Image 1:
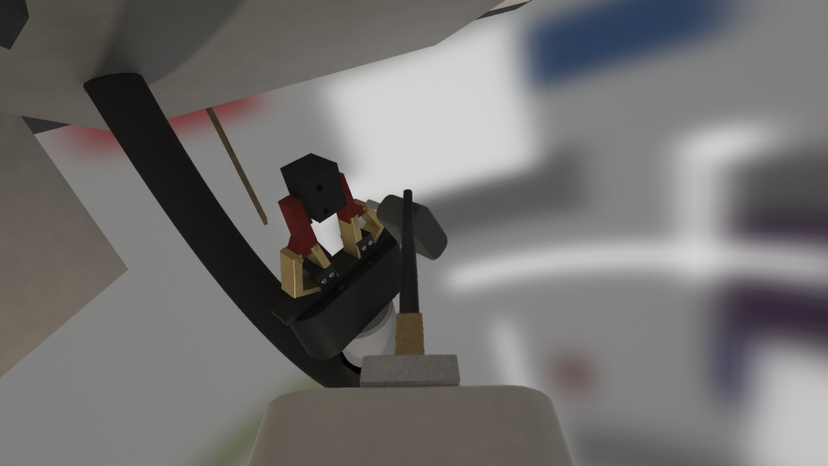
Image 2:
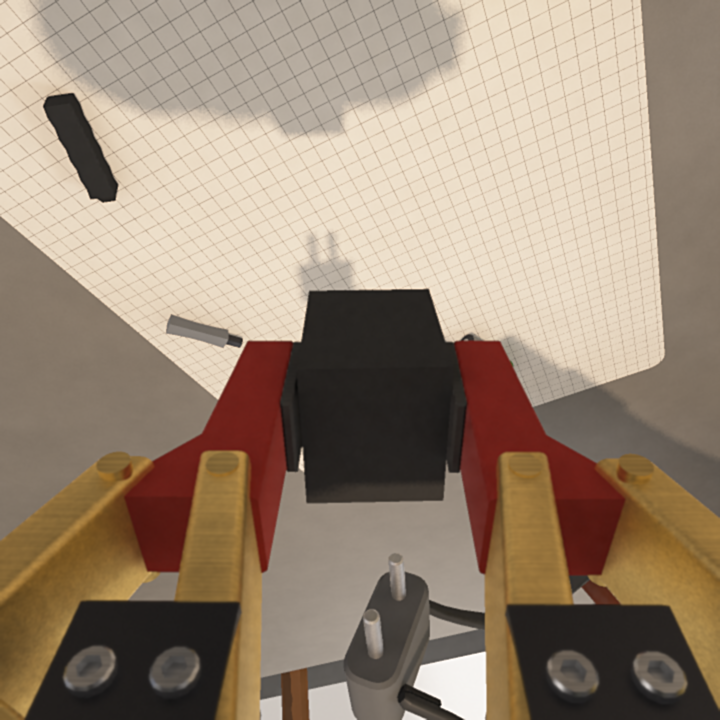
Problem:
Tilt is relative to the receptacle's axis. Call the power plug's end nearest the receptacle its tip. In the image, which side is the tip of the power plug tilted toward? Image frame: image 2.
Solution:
Left
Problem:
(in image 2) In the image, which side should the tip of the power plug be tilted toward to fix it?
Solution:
Right
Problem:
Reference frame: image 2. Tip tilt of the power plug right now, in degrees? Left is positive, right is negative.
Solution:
+4°
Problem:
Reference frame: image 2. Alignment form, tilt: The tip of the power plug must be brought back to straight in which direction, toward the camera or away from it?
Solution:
The tip must be brought back 6° away from the camera.
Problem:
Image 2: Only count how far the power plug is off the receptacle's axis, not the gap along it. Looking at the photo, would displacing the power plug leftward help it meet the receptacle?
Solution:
No
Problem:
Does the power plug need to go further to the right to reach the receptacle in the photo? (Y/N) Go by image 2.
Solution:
Y
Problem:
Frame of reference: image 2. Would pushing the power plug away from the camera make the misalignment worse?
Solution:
Yes
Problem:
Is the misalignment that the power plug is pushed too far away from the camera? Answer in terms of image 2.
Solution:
Yes
